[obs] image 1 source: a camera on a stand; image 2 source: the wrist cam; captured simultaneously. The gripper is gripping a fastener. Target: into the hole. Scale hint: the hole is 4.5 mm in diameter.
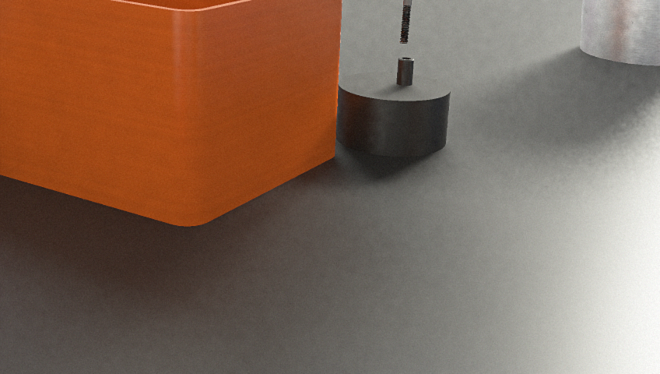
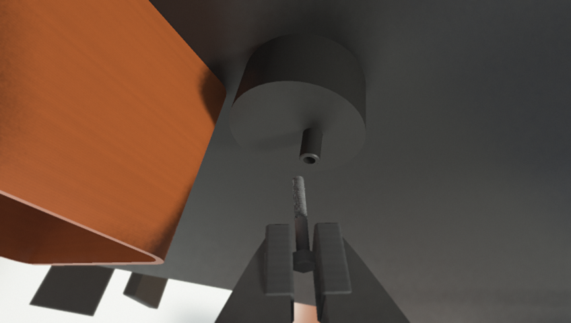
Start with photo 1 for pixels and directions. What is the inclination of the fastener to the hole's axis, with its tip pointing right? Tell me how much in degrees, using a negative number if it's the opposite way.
-1
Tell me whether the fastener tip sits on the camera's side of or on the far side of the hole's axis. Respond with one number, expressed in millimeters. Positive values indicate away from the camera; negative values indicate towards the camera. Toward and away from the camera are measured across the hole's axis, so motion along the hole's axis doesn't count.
-3.0
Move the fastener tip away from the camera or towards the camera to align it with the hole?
away
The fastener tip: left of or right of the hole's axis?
left
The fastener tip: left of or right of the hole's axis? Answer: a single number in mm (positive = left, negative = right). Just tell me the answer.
1.6
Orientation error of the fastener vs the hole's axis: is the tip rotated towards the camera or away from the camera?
towards
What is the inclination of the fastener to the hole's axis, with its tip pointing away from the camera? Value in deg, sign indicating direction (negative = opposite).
-15
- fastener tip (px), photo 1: x=403, y=43
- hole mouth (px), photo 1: x=406, y=58
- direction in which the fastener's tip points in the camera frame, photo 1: [-0.08, 0.99, 0.09]
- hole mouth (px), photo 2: x=309, y=160
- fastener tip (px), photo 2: x=298, y=179
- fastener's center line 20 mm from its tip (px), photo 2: x=301, y=228
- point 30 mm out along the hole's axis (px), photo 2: x=298, y=241
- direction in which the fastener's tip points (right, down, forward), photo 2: [-0.02, -0.69, 0.72]
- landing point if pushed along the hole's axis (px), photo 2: x=300, y=161
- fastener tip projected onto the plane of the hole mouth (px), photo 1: x=402, y=59
